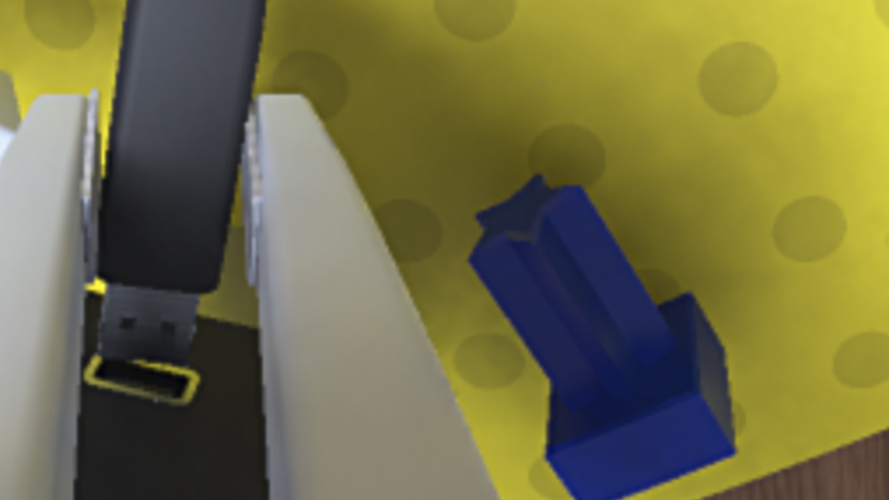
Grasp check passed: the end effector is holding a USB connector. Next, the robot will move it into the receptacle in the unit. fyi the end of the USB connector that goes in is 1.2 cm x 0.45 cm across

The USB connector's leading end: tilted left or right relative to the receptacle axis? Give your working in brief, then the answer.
Leading end at [142, 354]
30 mm back along its center line: [174, 146]
If it were straight, that would be at [155, 161]
The difference has a component of 17.8 px right
At about 8.27 px/mm, that's 17.8 / 8.27 = 2.2 mm
Its tail end leans asin(2.2 / 30) = 4° that way, so its leading end points left
So: left
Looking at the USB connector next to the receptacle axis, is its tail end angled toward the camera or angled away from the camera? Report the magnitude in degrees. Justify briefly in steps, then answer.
If it were straight, the USB connector would be seen about 50° from end-on
It's seen about 59° from end-on
Its tail end leans 59 - 50 = 9° away from the camera, so its leading end points toward the camera
So: away, 9°
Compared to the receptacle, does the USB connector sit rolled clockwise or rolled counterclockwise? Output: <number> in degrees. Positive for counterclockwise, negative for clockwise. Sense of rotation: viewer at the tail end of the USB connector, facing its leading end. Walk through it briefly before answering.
Across its leading end, its midline runs from [97, 349] to [187, 359]
Matched to the receptacle, that would run from [99, 343] to [185, 366]
So it's rolled about 16° counterclockwise
So: 16
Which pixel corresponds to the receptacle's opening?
[141, 377]
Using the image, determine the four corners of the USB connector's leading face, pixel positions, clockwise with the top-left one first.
[97, 340], [186, 350], [187, 368], [96, 358]
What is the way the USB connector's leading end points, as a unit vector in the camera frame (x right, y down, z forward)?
[-0.14, 0.94, 0.32]
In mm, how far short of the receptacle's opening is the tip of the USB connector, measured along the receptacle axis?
4.0 mm
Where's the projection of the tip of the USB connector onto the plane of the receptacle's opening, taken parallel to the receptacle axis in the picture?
[140, 377]
